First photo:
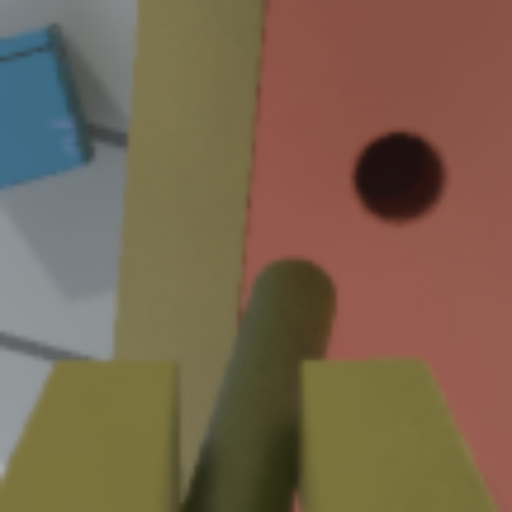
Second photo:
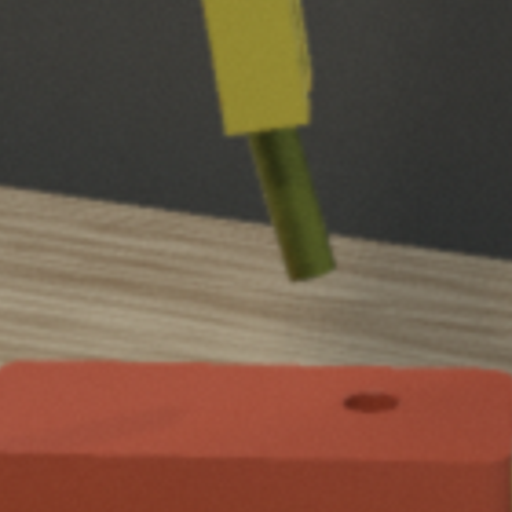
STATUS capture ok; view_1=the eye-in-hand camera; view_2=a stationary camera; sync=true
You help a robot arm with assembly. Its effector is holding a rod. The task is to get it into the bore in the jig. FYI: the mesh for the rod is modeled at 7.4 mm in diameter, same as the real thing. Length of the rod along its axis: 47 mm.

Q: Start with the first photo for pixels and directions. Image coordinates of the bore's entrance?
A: (398, 177)

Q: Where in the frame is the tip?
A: (293, 298)

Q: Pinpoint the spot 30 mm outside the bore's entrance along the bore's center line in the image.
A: (430, 217)

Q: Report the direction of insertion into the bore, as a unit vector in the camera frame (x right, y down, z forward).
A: [0.00, -0.19, 0.98]

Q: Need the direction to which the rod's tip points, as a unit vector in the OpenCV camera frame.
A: [0.14, -0.44, 0.89]

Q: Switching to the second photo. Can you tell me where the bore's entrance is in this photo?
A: (371, 400)

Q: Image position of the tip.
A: (312, 274)

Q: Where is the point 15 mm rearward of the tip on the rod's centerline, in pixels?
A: (285, 177)

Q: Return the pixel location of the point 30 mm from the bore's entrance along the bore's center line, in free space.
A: (371, 202)

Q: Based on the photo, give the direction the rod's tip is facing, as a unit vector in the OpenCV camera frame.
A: [0.26, 0.96, 0.12]

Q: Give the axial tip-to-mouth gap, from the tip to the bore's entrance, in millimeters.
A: 15.9

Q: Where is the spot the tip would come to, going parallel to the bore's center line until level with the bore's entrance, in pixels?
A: (313, 375)

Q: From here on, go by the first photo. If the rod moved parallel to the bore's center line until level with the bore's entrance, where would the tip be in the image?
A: (288, 270)

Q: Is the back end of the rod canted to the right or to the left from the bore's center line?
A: left

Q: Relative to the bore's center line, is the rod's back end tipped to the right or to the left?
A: left

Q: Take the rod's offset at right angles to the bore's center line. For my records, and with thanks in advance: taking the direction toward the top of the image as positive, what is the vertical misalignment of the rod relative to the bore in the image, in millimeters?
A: -8.5 mm

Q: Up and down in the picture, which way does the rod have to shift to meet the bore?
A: Up

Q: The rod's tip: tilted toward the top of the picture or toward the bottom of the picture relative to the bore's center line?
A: up

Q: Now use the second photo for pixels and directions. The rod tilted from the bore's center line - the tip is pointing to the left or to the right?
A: right

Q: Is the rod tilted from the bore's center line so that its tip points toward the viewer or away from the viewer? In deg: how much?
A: 8 deg toward

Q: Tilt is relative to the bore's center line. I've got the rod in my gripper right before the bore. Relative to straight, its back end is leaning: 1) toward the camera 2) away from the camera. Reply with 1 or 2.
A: 2
